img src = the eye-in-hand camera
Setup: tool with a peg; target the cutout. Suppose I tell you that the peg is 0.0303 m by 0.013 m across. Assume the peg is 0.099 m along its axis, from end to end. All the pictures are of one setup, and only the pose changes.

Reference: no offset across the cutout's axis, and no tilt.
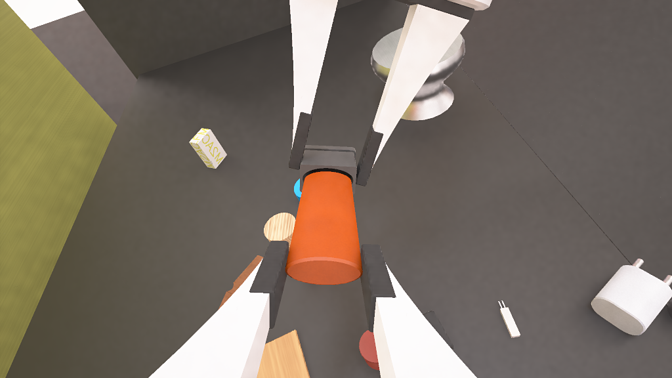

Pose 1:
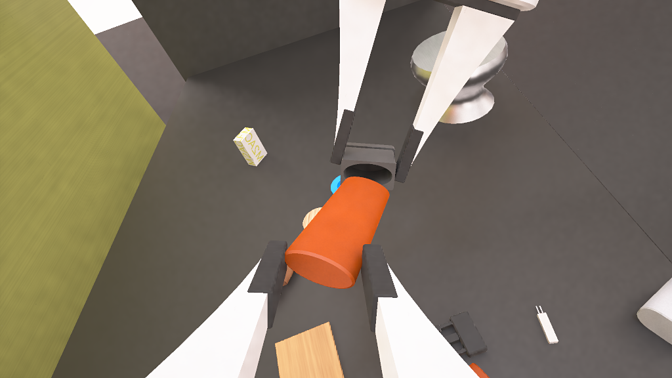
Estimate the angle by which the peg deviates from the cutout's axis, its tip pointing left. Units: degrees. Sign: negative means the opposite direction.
-11
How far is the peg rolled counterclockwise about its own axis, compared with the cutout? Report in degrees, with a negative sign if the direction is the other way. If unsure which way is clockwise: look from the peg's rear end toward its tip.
-11
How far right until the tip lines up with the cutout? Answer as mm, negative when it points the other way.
0.2
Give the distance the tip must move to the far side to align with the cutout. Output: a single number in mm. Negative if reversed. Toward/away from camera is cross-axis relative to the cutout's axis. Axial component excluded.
-3.9
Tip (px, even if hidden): [367, 187]

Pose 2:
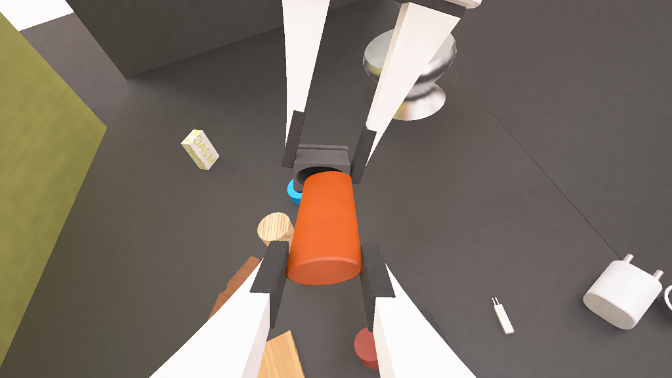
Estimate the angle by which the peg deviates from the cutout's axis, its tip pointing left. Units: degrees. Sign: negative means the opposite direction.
-1
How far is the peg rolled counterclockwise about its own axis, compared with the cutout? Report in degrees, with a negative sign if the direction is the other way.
9
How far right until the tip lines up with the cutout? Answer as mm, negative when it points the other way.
-4.1
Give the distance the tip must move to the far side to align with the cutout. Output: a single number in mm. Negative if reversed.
-1.1
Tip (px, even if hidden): [327, 180]

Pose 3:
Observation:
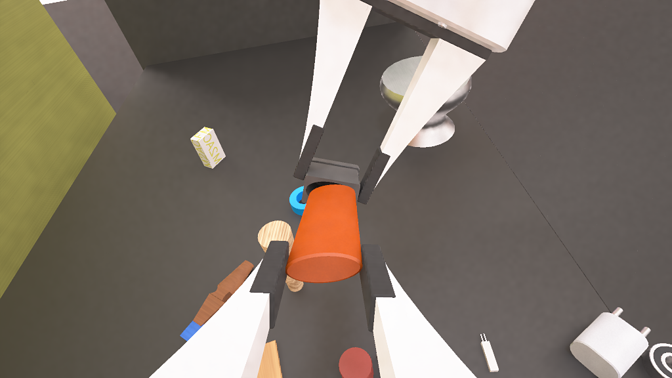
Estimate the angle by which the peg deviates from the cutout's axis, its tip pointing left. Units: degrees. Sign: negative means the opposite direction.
-1
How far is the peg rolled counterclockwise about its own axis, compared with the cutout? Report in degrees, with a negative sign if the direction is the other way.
15
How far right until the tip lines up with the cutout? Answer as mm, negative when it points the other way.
-0.9
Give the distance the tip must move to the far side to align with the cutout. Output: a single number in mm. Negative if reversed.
0.4
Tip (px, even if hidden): [332, 193]

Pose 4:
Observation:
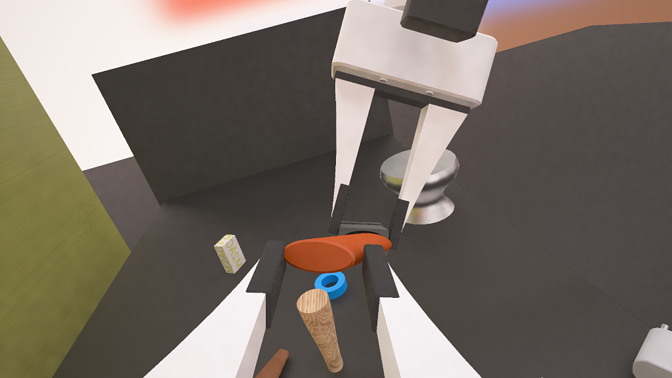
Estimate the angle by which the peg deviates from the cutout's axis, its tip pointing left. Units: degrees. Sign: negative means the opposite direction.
-19
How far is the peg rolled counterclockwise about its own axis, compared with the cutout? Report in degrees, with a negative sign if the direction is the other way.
0
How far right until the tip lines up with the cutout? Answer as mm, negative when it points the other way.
-0.4
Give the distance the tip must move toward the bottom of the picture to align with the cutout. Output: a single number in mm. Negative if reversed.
2.6
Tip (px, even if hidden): [368, 243]

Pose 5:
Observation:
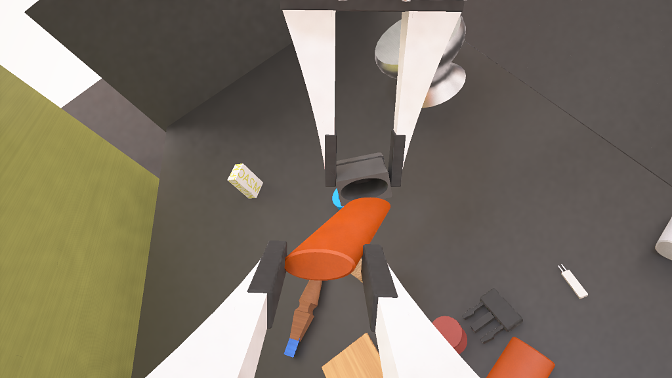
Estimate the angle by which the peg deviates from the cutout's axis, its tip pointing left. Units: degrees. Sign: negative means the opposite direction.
-14
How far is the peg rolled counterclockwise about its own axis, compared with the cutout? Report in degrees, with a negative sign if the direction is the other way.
-3
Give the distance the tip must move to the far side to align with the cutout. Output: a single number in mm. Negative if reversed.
-5.1
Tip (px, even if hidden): [367, 206]

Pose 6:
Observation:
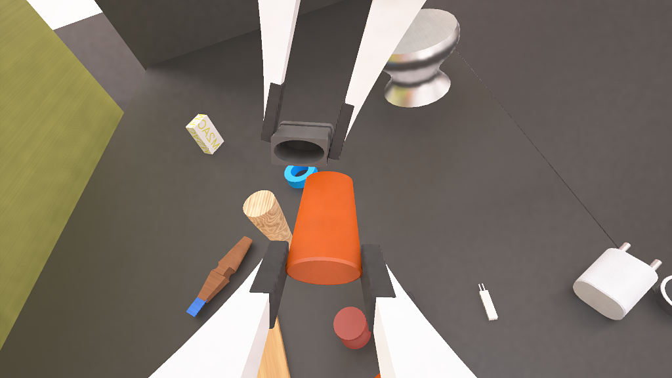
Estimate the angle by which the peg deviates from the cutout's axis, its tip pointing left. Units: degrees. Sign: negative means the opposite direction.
2
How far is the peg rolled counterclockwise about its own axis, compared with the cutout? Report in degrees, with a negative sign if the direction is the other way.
0
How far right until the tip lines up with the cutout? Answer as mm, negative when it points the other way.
-24.1
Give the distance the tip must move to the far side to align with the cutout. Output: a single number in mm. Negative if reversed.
-9.7
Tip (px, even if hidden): [329, 180]

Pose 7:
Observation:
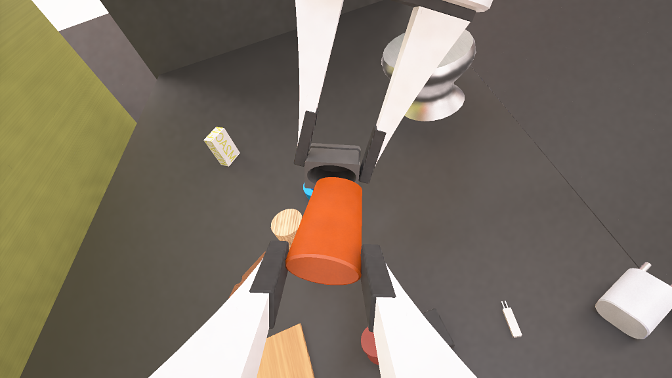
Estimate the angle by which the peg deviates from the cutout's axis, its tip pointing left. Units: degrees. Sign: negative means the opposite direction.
-2
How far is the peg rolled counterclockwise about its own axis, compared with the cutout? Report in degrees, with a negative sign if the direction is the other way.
-6
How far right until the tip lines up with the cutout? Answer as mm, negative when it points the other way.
-5.8
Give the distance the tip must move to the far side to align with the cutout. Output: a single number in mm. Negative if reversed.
-3.2
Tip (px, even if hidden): [339, 186]
